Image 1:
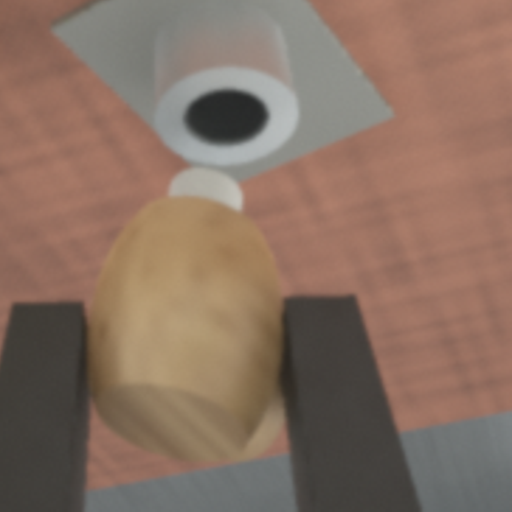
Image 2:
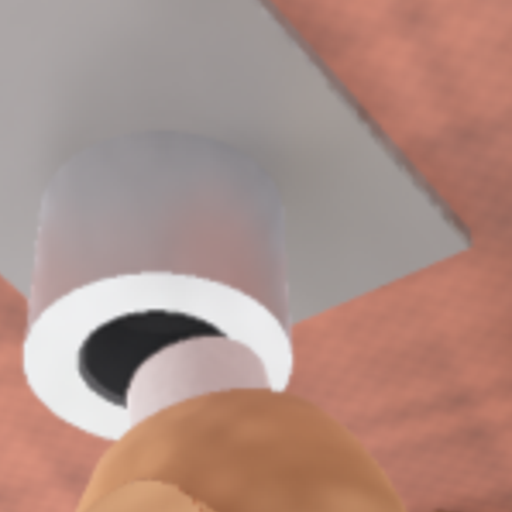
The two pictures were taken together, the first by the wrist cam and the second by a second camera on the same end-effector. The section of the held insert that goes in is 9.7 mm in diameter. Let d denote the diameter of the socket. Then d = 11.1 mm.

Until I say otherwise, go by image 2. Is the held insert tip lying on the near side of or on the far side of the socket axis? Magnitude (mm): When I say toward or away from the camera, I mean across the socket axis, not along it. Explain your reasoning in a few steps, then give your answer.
Image 2: tip at (196,382), socket at (157,362)
Image 1: tip at (206,190), socket at (226,118)
Let g be the gap along the axis, d the offset away from image 2's camera, and s the offset to the right in image 2
s ≈ 2.8 mm
In image 2 it looks 1.2 mm out along the axis: 0.81 g + 0.58 d - 0.01 s = 1.2
In image 1 it looks 9.0 mm out along the axis: 0.77 g - 0.63 d - 0.09 s = 9.0
Solving: g = 6.4 mm, d = -6.8 mm
=> Near side, 6.8 mm

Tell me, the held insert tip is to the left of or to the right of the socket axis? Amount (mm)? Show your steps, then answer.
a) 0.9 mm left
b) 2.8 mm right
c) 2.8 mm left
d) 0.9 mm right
Tip at (196,382), socket at (157,362)
Gap along the axis ≈ 6.4 mm
Pushed straight in, it lands at (196,302)
Its miss has a component of 37.8 px right
Scale that way ≈ 13.64 px/mm
Offset = 37.8 / 13.64 = 2.8 mm
=> b

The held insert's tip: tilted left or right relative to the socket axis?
Left
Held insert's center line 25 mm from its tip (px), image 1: (174,392)
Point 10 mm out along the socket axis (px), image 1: (232,181)
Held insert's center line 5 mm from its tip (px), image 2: (210,449)
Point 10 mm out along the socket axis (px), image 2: (153,491)
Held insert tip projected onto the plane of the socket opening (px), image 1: (203,150)
